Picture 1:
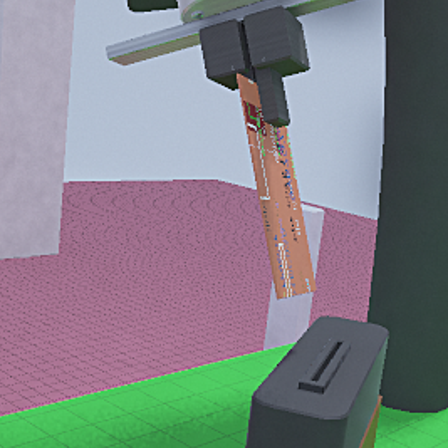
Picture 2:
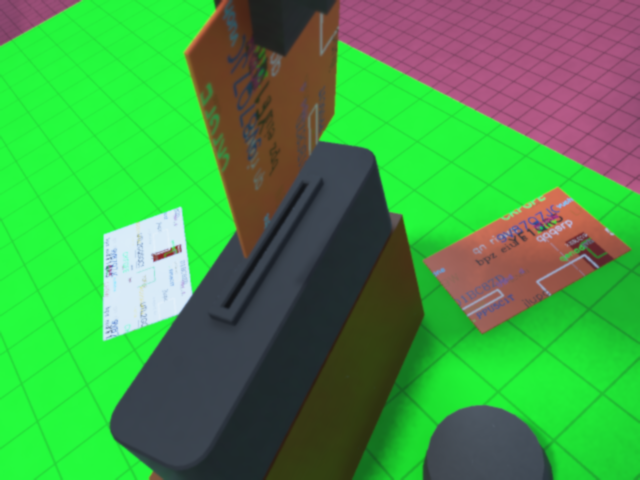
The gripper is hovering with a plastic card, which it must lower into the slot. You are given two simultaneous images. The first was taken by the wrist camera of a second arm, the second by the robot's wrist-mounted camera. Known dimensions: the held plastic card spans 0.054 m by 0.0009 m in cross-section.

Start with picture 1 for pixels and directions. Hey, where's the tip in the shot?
[298, 294]
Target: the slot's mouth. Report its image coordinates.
[328, 359]
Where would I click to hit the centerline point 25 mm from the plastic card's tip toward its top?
[287, 233]
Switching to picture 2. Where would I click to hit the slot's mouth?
[268, 240]
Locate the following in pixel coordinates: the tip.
[291, 182]
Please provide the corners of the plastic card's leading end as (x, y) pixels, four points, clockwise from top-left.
[330, 116], [332, 117], [249, 254], [246, 253]
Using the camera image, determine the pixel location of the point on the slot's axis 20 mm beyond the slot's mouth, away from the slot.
[248, 199]
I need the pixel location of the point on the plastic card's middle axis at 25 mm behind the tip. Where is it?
[288, 136]
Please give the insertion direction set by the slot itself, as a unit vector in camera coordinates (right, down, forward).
[0.24, 0.63, 0.74]
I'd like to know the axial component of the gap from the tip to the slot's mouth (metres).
0.026 m
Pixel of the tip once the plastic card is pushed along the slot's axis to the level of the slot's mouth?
[314, 238]
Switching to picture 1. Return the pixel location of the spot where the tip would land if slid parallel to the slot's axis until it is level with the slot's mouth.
[290, 355]
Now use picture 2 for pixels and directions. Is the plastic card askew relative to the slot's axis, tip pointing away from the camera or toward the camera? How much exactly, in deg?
away, 22°
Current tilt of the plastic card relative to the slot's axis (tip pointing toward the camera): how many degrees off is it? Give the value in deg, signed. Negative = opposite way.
-22
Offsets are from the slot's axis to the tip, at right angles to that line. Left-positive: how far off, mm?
-14 mm
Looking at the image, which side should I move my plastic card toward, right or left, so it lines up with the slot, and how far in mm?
Left, 14 mm
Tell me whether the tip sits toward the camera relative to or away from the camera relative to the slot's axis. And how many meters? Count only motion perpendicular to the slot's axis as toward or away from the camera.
toward, 0.007 m
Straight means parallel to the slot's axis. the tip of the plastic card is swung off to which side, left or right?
left
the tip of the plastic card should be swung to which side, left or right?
right
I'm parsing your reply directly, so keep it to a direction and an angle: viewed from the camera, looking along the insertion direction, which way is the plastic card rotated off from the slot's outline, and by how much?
clockwise 3°
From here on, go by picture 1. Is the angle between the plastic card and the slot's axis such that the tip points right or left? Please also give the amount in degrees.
right, 18°
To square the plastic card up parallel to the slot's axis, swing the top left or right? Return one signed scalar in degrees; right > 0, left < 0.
18
